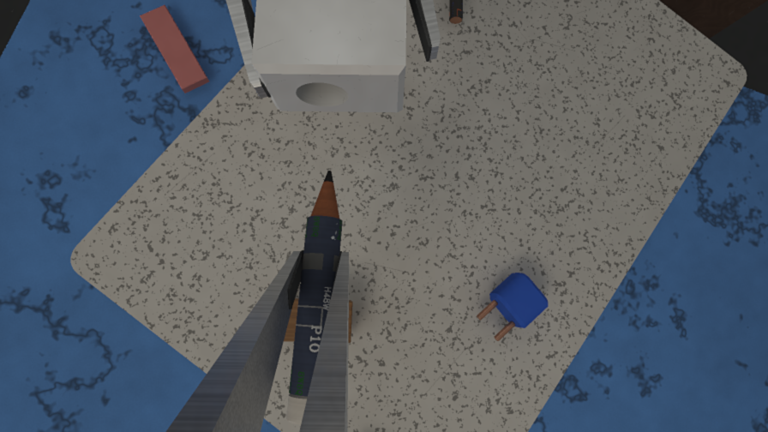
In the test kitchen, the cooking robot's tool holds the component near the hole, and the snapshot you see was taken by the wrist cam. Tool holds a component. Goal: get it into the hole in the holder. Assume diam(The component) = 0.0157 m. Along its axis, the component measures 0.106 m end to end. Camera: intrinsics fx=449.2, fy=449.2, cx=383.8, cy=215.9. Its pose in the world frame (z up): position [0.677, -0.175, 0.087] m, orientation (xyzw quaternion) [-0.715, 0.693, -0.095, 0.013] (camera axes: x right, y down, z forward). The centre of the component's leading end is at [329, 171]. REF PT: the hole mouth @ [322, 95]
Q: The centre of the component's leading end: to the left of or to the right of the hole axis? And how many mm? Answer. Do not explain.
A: 3.9 mm right
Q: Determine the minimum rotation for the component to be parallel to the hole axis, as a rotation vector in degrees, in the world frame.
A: [0, -2, 3]
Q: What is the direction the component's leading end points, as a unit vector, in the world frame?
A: [1.00, -0.05, -0.07]
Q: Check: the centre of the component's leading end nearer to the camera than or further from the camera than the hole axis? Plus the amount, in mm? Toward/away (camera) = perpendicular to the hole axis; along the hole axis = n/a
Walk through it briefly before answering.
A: Leading end at [329, 171], hole at [322, 95]
Gap along the axis ≈ 5.8 mm
Pushed straight in, it lands at [330, 158]
Its miss has a component of 60.9 px further from the camera
Scale that way ≈ 0.96 px/mm
Offset = 60.9 / 0.96 = 63.4 mm
Answer: 63.4 mm further
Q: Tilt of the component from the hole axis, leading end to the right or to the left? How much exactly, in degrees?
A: 3° right
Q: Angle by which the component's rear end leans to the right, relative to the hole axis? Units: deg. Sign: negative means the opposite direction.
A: -3
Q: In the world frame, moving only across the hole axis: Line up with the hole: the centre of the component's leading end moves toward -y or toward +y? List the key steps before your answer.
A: Move to the right ≈ -3.9 mm, along [0.00, -1.00, -0.02]
Move further from the camera ≈ -63.8 mm, along [-0.04, 0.02, -1.00]
y: -3.9 × -1.0 + -63.8 × 0.02 = 2.6 mm
Answer: +y
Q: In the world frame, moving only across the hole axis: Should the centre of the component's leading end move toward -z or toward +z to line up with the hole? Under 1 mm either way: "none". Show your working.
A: Move to the right ≈ -3.9 mm, along [0.00, -1.00, -0.02]
Move further from the camera ≈ -63.8 mm, along [-0.04, 0.02, -1.00]
z: -3.9 × -0.02 + -63.8 × -1.0 = 63.9 mm
Answer: +z
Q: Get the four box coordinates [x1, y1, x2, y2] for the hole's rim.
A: [295, 82, 348, 106]
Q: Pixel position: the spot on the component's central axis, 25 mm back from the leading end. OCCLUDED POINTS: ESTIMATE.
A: [324, 224]
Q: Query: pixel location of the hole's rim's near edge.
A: [322, 82]
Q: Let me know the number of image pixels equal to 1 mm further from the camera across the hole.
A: 1.4
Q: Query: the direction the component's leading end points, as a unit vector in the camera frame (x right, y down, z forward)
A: [0.06, -0.97, 0.23]
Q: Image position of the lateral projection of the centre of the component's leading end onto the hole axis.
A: [321, 112]
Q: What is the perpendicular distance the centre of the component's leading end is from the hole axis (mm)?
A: 63.9
